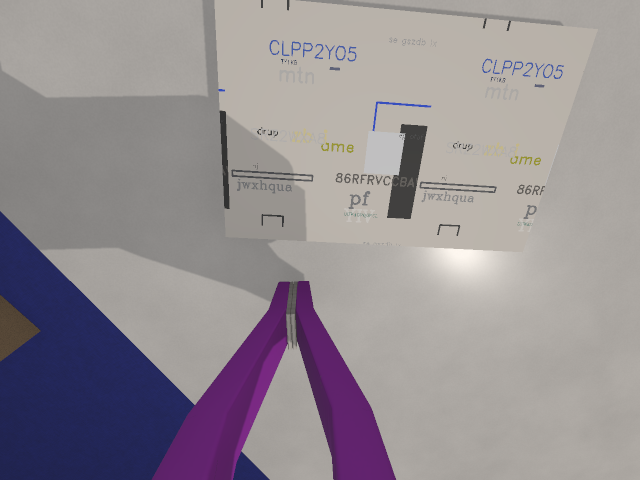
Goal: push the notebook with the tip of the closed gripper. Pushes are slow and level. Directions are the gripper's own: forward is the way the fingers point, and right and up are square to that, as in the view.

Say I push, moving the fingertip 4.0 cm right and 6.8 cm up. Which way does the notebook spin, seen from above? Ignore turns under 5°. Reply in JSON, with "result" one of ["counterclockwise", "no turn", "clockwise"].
{"result": "no turn"}
